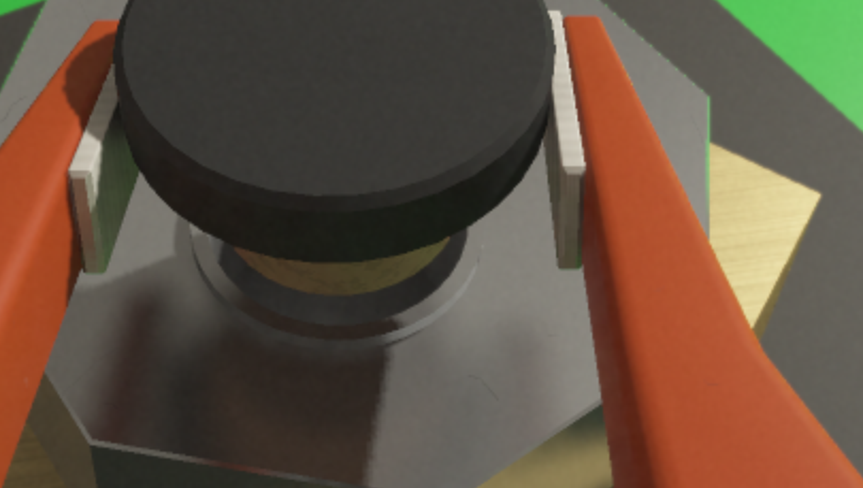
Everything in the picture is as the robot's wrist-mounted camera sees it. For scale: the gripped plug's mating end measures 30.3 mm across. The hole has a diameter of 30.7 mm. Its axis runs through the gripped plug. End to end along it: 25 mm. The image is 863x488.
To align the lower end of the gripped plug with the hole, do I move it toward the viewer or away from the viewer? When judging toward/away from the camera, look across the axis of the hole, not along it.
Away

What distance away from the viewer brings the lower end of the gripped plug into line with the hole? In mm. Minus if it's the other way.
6.7

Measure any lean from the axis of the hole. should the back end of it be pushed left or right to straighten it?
right

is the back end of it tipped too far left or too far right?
left
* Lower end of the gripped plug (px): [340, 193]
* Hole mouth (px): [338, 214]
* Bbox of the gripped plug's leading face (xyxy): [218, 103, 461, 294]
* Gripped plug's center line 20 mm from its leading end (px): [337, 65]
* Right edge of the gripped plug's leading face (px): [461, 194]
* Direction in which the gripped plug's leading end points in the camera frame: [-0.03, 0.72, 0.70]
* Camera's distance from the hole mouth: 16.9 cm
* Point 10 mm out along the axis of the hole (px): [341, 158]
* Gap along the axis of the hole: 12.1 mm
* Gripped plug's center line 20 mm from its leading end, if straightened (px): [347, 64]
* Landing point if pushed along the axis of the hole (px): [337, 260]
